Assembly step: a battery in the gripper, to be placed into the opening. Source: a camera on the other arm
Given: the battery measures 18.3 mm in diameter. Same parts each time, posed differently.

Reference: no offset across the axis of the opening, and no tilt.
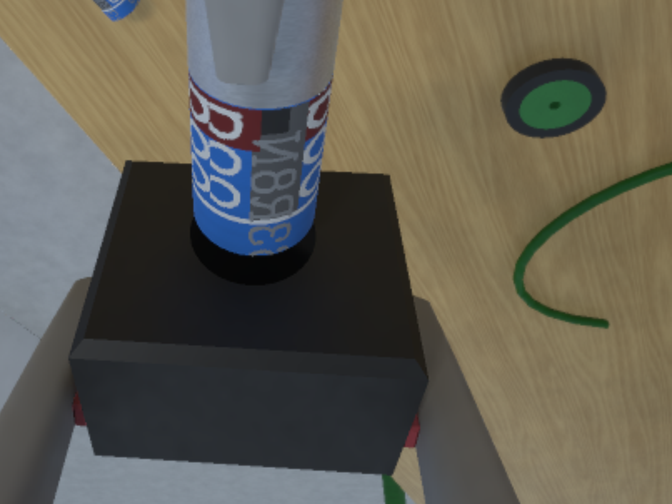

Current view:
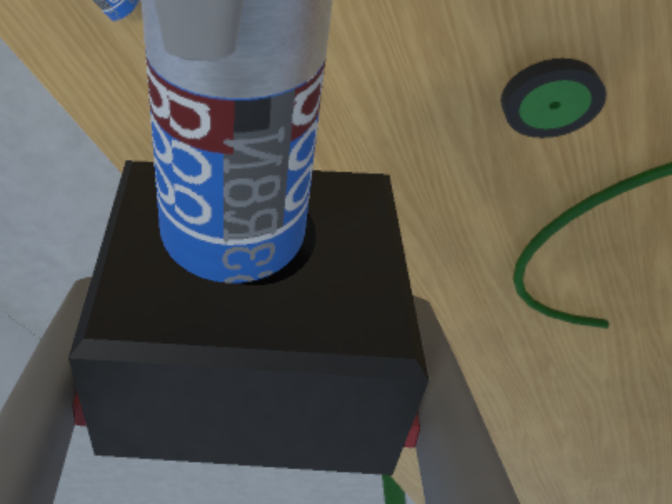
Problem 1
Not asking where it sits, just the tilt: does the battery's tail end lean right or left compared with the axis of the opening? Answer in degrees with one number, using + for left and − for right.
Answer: 0

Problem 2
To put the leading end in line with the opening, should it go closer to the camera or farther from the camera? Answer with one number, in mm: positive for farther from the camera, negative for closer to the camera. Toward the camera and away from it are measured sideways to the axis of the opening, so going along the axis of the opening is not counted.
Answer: +11.7

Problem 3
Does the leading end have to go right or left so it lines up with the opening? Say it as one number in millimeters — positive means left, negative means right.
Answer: -2.9
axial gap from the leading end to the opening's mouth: 15.7 mm

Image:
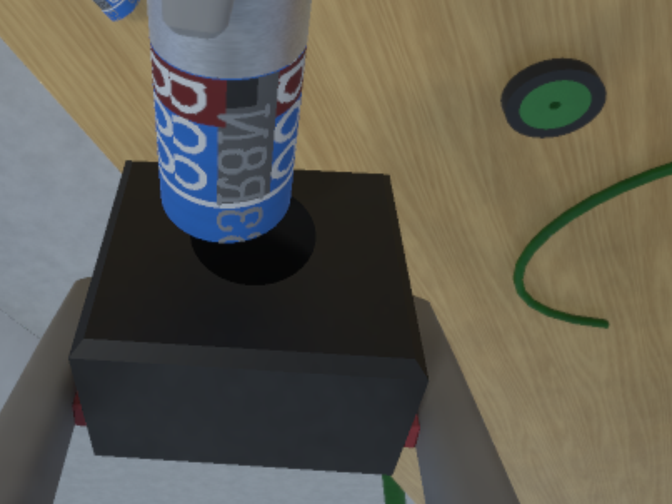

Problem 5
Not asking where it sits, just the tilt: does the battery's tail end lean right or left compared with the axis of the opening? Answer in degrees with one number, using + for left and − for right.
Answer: 0

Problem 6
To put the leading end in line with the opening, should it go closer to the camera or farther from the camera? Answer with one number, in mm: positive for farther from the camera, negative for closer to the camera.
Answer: +2.9

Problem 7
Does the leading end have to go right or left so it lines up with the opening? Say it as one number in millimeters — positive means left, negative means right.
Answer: -4.2
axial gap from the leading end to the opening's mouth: 11.8 mm

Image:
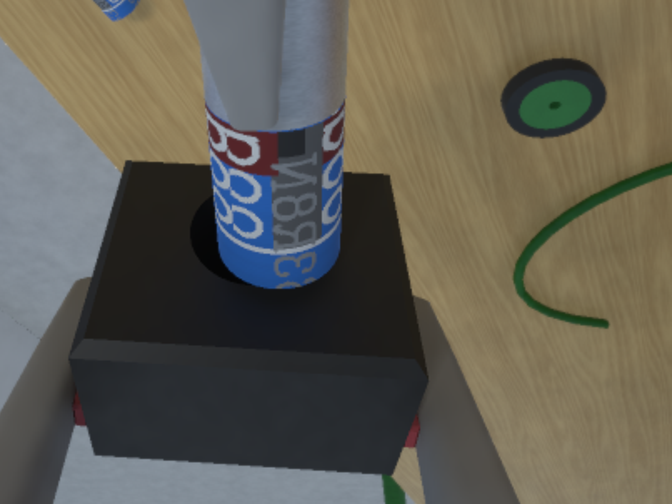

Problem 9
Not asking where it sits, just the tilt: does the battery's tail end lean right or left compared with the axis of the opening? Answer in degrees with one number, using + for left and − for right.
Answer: +5

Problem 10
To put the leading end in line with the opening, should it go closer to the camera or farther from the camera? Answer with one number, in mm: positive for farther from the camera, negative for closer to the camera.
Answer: +2.9

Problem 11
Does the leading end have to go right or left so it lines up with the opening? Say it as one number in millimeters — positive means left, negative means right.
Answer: +4.1
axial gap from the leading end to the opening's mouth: 1.3 mm

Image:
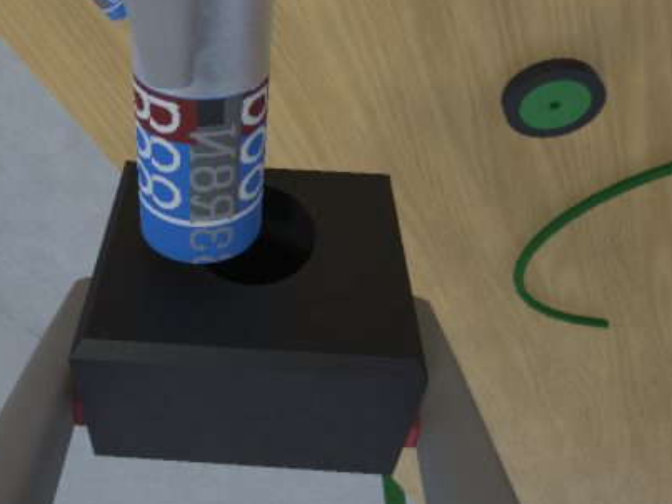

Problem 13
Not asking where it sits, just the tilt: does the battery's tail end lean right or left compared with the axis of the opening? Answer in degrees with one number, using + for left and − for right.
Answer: -1

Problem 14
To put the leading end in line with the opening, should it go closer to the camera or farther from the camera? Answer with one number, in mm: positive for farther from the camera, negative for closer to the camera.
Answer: +0.2

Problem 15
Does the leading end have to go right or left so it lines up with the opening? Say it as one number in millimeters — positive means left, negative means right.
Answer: -8.0
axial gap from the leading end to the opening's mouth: 2.3 mm

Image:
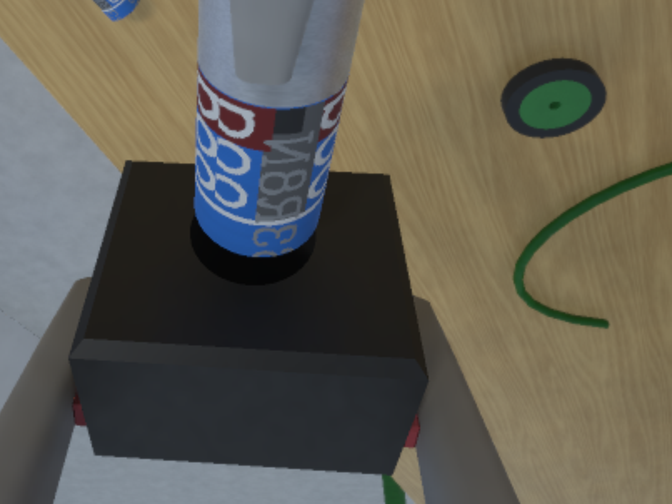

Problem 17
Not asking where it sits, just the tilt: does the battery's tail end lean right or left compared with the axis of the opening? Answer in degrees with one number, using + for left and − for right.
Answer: -2

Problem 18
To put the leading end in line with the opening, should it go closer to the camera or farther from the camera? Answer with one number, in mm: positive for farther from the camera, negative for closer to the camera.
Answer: +1.9

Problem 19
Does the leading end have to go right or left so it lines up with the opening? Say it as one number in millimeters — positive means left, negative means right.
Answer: +0.4
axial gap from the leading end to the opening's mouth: 8.0 mm

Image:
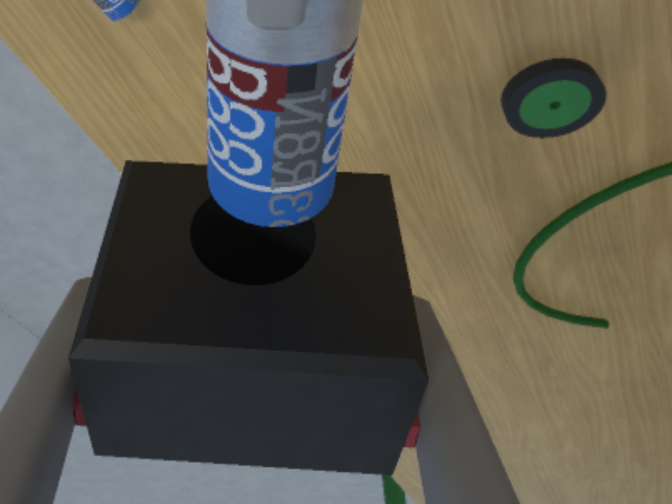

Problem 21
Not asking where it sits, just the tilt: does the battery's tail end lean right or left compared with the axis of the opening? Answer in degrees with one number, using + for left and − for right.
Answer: 0

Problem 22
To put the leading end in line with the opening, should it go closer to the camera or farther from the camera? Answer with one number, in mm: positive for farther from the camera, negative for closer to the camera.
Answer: -0.2

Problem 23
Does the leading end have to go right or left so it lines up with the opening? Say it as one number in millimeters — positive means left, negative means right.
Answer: +2.2
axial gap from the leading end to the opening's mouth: 11.5 mm

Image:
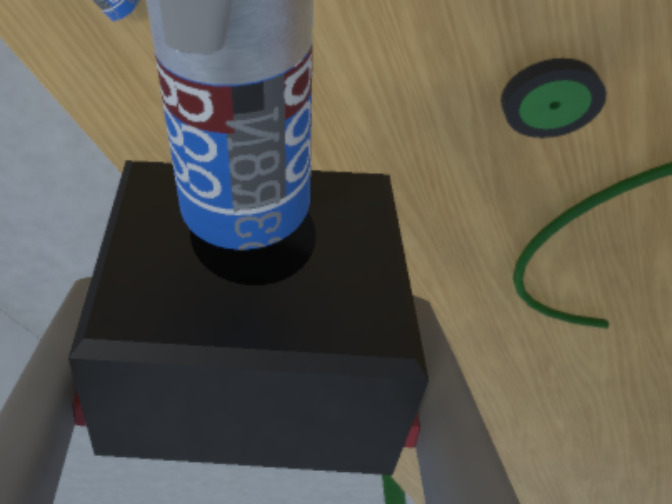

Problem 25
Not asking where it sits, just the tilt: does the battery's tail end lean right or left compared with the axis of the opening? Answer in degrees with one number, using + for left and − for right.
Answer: +4

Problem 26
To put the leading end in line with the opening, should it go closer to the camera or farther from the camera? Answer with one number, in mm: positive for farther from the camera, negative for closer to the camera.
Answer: +3.9

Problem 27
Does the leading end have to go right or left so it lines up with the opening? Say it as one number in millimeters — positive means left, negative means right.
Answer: -1.4
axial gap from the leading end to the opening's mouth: 11.7 mm
